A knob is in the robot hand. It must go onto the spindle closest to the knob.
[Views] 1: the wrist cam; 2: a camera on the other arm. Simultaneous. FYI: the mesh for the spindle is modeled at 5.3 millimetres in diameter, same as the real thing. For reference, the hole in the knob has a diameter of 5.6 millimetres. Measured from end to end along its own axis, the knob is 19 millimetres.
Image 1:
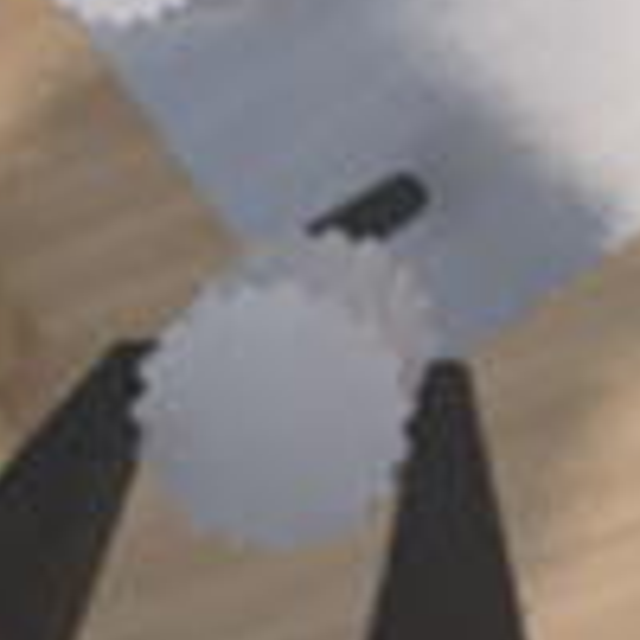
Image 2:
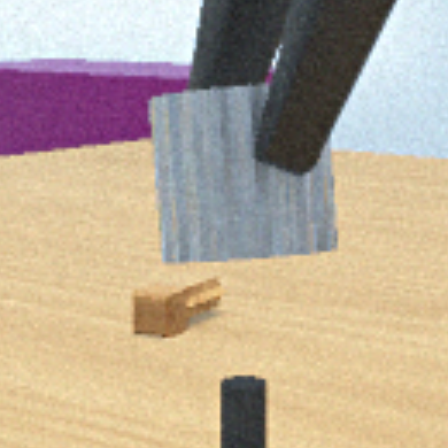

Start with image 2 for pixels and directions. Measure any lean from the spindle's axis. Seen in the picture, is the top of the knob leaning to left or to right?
left

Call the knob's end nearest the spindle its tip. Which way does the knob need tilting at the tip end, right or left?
Left

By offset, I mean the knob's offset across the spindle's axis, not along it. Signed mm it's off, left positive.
-0.7 mm

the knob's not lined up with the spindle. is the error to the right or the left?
to the right

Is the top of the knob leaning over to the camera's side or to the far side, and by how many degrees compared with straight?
To the far side, 8 degrees.

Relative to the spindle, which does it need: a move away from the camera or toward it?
toward
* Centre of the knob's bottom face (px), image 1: (318, 350)
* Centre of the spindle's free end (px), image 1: (301, 263)
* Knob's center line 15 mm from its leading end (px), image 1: (282, 405)
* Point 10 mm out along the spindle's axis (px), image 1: (260, 290)
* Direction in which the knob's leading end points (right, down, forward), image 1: [-0.01, -0.10, 0.99]
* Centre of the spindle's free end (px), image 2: (243, 381)
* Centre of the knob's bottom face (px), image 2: (249, 255)
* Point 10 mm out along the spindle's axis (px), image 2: (243, 295)
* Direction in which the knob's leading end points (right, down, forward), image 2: [0.08, 0.99, 0.12]
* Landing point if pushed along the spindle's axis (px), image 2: (249, 365)
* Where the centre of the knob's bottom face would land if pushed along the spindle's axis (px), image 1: (368, 310)

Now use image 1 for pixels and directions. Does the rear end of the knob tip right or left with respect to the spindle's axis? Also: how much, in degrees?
Right, 9°

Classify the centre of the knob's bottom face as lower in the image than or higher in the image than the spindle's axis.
Lower

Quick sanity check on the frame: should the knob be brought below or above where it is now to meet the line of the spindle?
Above
